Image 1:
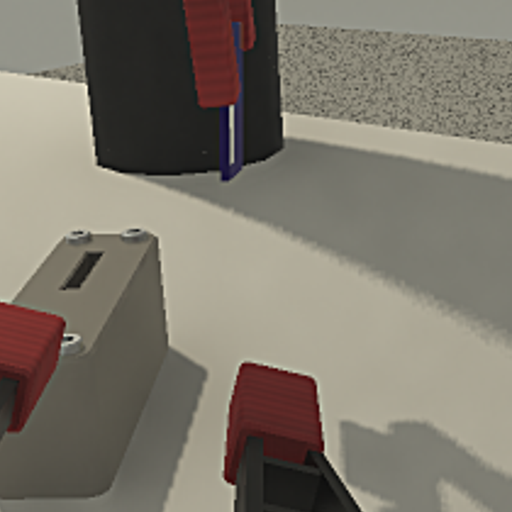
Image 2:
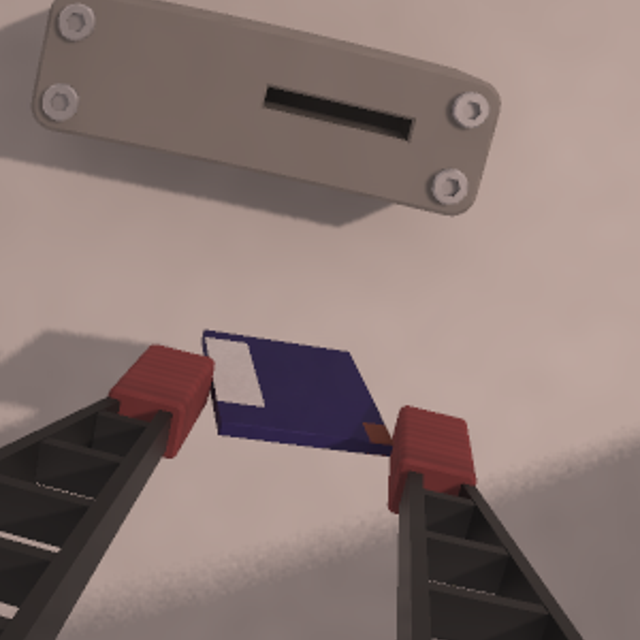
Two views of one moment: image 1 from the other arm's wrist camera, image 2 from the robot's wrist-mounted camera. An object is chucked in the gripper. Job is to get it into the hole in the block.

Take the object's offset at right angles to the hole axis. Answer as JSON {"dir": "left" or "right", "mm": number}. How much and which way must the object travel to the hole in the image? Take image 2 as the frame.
{"dir": "right", "mm": 11.8}

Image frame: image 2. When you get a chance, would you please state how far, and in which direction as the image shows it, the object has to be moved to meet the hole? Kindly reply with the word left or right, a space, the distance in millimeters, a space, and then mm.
right 11.8 mm

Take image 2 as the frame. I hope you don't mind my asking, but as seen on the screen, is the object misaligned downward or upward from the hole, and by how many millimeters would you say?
Downward, 34.2 mm

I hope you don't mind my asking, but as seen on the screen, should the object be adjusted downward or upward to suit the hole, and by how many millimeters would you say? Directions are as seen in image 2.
Upward, 34.2 mm

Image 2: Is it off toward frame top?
No

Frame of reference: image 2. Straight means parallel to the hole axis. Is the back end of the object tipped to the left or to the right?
right

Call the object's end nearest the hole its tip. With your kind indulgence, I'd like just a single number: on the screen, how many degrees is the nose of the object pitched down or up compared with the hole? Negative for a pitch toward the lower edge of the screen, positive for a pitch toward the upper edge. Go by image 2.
+4.7°

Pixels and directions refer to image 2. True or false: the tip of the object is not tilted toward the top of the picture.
False

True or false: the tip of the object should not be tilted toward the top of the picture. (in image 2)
True
